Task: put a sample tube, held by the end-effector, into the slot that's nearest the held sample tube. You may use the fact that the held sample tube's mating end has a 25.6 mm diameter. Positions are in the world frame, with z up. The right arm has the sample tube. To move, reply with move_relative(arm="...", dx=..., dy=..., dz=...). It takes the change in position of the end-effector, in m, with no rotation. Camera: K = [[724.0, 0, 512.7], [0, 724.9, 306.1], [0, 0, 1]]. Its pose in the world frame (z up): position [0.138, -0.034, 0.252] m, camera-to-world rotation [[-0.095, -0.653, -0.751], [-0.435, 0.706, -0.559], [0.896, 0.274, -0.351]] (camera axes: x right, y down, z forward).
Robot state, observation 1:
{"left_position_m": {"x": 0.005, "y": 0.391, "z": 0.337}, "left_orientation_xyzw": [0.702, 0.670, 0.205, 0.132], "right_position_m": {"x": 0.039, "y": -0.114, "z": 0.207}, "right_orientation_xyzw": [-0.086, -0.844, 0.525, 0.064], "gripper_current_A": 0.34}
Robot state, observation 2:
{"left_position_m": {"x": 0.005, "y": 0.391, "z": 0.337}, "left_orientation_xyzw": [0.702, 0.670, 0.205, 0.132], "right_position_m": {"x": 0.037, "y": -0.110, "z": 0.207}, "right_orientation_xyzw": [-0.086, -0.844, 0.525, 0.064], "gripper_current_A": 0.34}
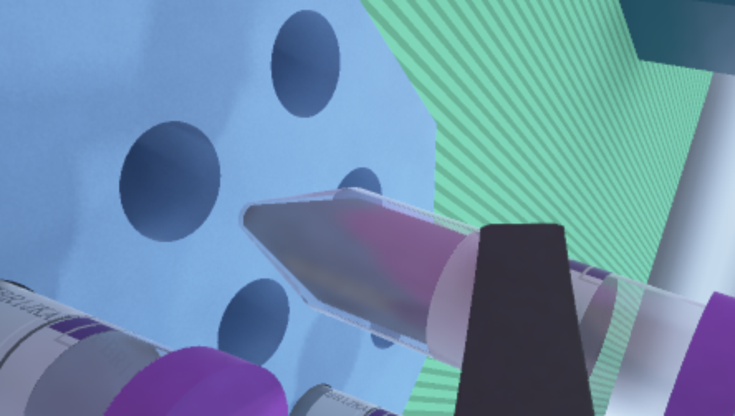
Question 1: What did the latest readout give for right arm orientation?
[-0.086, -0.844, 0.525, 0.064]

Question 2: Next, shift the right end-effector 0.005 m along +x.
move_relative(arm="right", dx=0.005, dy=0.000, dz=0.000)

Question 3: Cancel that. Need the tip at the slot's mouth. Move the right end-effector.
move_relative(arm="right", dx=0.001, dy=-0.002, dz=-0.023)
